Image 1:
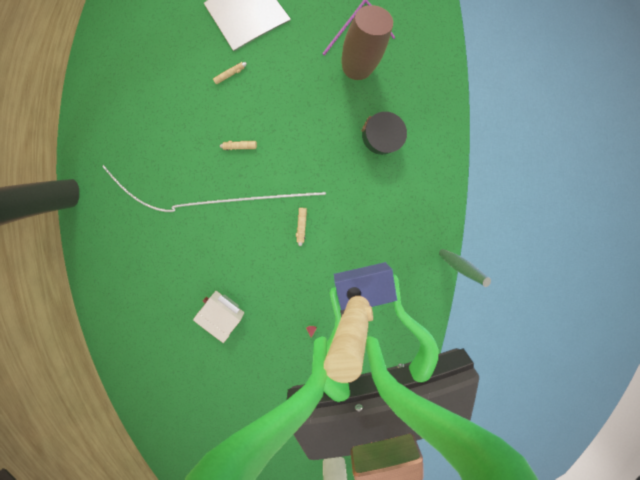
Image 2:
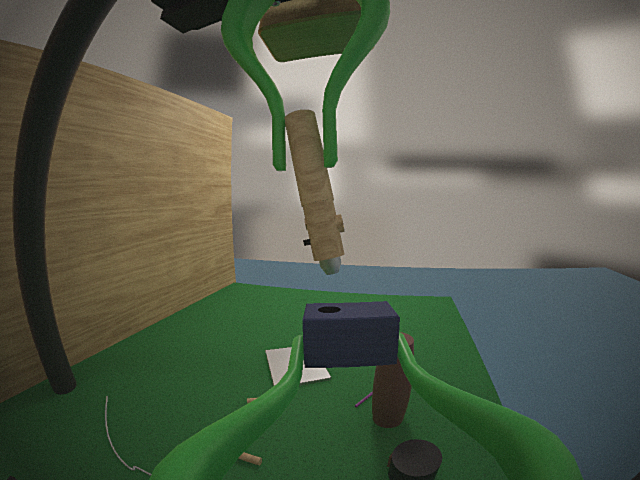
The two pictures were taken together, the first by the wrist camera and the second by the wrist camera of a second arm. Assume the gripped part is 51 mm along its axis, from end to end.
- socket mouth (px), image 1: (353, 294)
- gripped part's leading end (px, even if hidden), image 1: (359, 302)
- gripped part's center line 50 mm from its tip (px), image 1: (343, 365)
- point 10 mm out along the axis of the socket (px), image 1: (356, 301)
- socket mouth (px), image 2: (329, 309)
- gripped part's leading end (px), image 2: (332, 273)
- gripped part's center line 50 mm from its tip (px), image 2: (300, 120)
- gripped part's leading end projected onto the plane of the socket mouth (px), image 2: (333, 309)
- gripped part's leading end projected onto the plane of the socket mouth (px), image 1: (356, 294)

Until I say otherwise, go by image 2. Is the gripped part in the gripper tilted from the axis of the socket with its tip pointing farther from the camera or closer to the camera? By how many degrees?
closer, 3°

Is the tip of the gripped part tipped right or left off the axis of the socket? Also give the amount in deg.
right, 11°

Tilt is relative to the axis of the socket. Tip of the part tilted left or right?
Right
